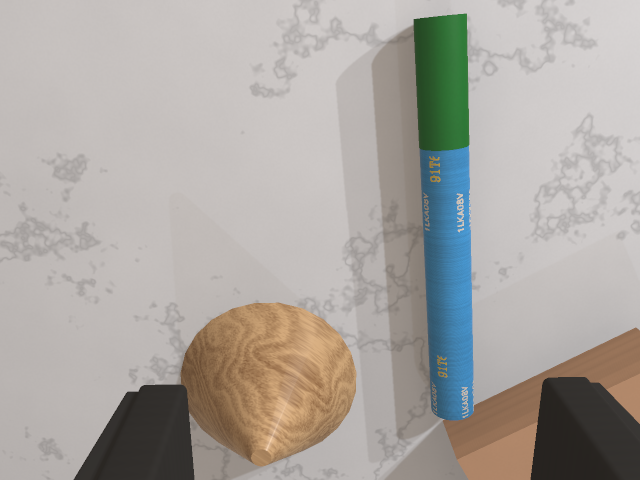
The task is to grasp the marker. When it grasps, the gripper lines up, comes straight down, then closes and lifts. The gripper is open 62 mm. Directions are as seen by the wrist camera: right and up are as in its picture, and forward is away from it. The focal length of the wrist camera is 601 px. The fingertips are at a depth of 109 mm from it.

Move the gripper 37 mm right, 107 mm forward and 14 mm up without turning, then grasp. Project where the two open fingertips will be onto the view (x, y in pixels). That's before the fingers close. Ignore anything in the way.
[359, 304] and [531, 301]

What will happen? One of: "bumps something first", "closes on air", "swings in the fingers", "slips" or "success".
success

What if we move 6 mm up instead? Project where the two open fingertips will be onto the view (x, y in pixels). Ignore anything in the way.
[192, 412] and [534, 405]
